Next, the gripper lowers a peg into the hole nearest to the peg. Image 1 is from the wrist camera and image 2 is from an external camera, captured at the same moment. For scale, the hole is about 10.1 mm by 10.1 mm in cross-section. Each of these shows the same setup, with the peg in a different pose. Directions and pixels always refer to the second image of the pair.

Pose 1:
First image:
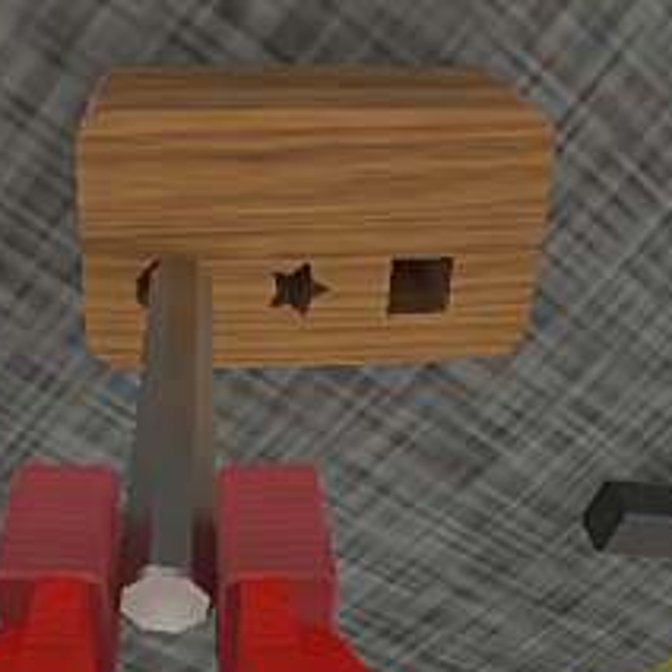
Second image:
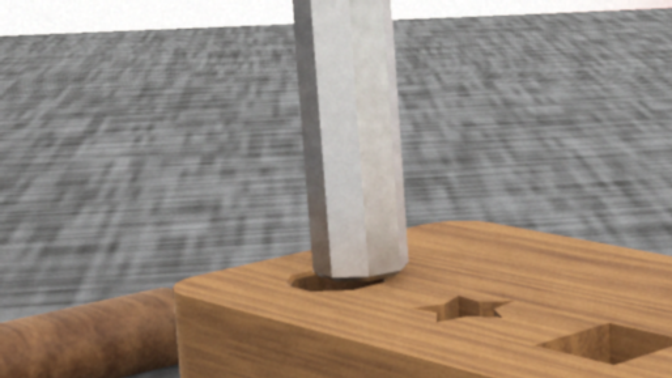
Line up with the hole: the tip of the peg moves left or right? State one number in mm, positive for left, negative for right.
2.7
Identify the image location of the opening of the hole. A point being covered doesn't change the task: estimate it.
(337, 278)
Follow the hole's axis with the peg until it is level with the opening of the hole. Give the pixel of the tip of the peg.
(361, 278)

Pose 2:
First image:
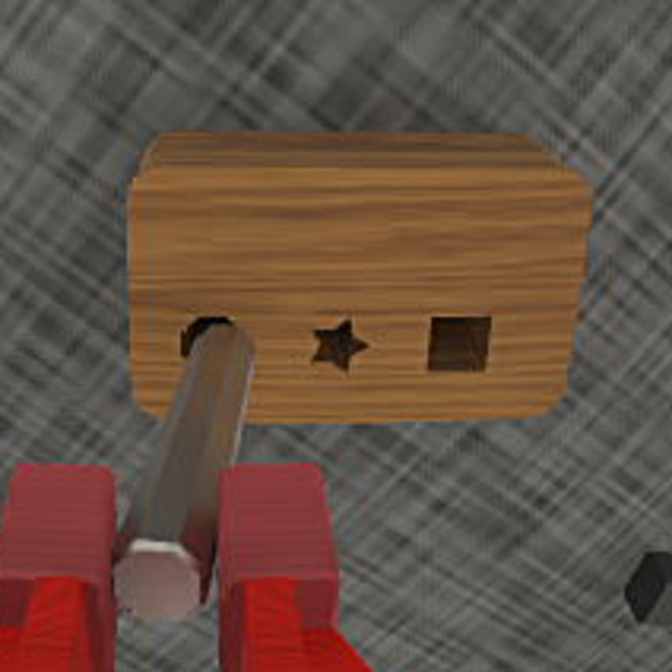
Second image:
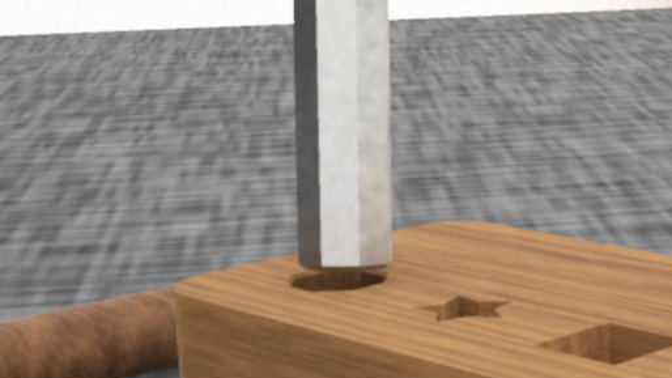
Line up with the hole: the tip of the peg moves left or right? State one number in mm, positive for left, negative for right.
1.0
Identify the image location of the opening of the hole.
(337, 278)
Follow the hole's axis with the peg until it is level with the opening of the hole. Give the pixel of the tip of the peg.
(346, 282)

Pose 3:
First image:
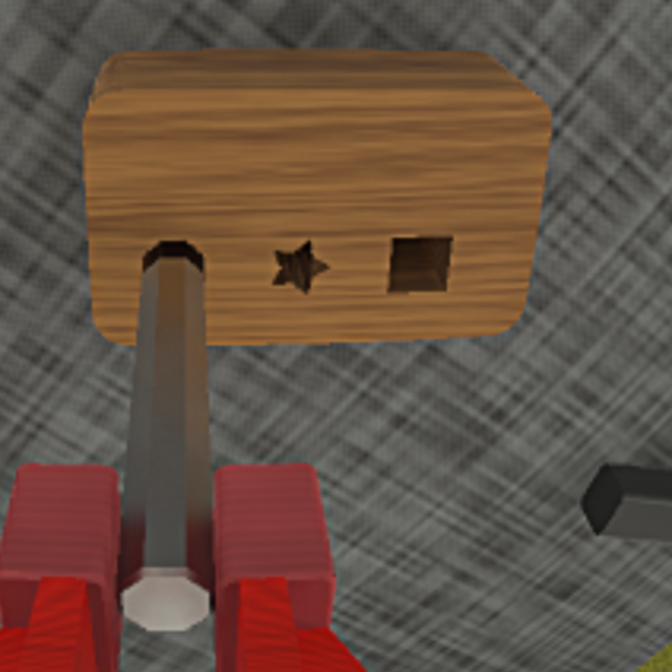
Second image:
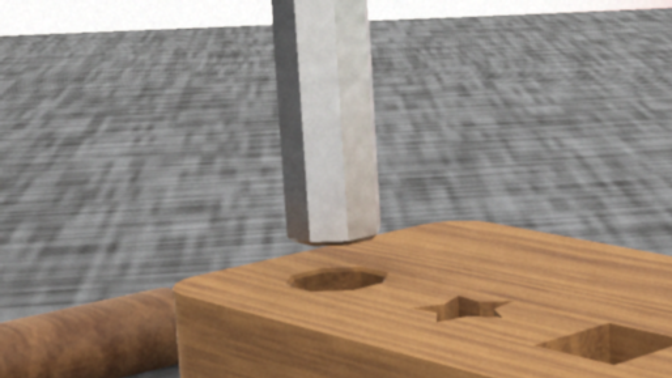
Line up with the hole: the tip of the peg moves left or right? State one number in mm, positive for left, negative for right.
0.0
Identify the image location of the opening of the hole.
(337, 278)
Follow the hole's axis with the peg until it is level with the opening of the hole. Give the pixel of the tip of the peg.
(337, 278)
